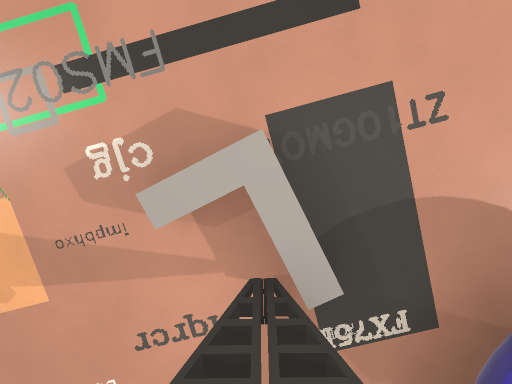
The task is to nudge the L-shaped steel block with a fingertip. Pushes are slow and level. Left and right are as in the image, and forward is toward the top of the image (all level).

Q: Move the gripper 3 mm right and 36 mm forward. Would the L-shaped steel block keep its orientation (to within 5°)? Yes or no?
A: No

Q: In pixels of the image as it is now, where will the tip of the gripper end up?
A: (269, 212)

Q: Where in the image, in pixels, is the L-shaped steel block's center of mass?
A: (253, 207)
